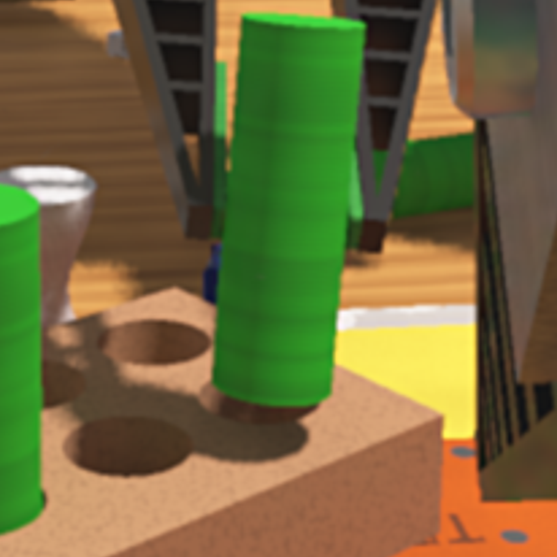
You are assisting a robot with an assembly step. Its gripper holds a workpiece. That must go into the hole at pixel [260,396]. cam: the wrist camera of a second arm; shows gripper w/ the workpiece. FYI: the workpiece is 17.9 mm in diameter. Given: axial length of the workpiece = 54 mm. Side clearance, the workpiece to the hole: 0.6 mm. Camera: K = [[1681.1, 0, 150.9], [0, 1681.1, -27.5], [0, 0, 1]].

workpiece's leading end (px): x=271, y=385
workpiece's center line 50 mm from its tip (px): x=300, y=47
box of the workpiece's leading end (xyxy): [210, 366, 331, 406]
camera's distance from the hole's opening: 27.0 cm
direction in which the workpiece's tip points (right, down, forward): [-0.08, 0.99, 0.07]
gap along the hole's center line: 0.81 cm
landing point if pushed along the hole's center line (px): x=270, y=436
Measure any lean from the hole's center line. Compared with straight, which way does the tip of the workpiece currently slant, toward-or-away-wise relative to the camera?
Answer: Toward the camera
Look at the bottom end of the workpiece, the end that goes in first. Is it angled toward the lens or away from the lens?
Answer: toward
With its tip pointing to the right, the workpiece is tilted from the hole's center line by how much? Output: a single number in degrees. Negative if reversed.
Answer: -4
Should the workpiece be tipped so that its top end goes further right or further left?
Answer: left
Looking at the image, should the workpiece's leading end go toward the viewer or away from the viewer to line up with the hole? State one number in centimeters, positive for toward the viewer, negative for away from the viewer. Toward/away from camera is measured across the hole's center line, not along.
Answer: -1.33
